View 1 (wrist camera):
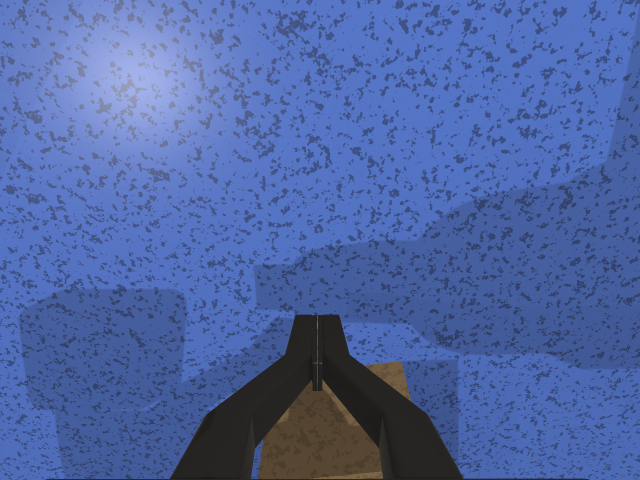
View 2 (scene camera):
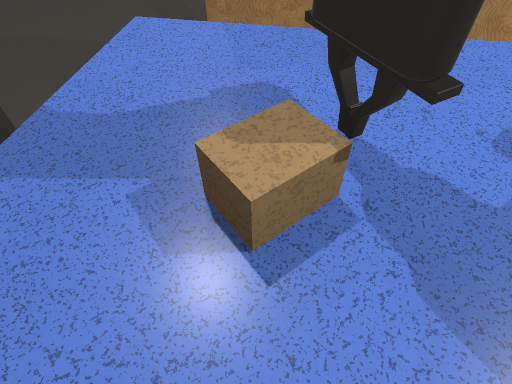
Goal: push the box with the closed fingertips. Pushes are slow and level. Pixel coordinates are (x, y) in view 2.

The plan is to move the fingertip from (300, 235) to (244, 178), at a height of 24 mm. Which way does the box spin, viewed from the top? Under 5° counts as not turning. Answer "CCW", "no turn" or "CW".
CW
